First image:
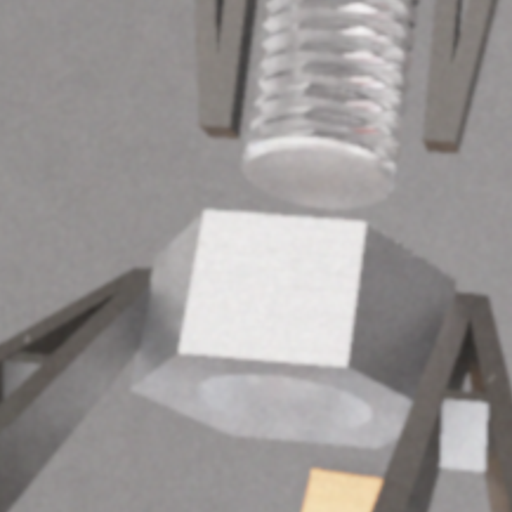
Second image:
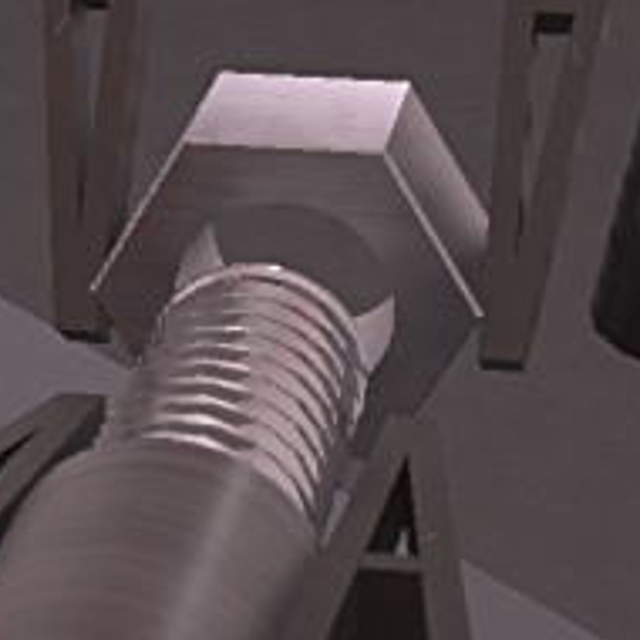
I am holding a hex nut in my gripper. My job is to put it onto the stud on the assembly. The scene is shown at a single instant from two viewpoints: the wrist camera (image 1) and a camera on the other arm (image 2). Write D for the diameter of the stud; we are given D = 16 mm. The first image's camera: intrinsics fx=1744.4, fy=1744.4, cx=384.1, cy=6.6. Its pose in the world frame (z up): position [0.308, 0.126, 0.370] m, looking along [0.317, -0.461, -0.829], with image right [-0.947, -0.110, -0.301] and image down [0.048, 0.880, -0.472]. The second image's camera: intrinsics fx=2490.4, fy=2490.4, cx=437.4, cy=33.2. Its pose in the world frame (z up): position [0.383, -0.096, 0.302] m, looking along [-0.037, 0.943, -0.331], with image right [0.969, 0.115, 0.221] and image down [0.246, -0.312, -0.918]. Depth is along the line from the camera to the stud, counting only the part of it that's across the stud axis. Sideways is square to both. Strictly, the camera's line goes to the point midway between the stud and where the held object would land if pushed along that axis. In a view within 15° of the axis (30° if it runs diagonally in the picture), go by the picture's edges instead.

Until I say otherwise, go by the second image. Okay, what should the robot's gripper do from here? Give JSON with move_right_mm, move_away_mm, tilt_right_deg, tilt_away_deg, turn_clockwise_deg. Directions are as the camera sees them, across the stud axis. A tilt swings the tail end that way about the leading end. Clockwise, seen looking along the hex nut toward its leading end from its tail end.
{"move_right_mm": 0.0, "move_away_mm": 0.0, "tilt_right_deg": 0, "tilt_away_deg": 0, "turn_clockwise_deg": 0}
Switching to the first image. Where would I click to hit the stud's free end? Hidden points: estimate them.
(317, 179)
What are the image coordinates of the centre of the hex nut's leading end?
(304, 265)
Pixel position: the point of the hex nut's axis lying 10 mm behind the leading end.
(289, 365)
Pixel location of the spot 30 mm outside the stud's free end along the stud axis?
(272, 481)
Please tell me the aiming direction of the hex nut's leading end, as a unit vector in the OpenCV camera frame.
[0.12, -0.87, 0.48]
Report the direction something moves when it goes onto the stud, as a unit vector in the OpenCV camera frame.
[0.12, -0.87, 0.48]
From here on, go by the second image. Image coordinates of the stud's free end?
(261, 360)
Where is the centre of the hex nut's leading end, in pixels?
(284, 304)
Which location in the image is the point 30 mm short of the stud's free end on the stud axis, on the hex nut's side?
(329, 192)
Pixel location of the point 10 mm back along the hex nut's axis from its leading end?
(307, 247)
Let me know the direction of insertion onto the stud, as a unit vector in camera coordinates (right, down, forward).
[-0.12, 0.34, -0.93]
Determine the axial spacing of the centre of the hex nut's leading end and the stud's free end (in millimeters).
9.1 mm
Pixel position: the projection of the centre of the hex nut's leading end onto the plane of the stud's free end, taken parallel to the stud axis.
(261, 360)
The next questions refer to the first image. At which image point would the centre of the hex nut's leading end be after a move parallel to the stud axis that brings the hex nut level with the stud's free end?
(317, 179)
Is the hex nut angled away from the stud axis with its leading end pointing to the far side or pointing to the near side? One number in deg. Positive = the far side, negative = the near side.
0.0
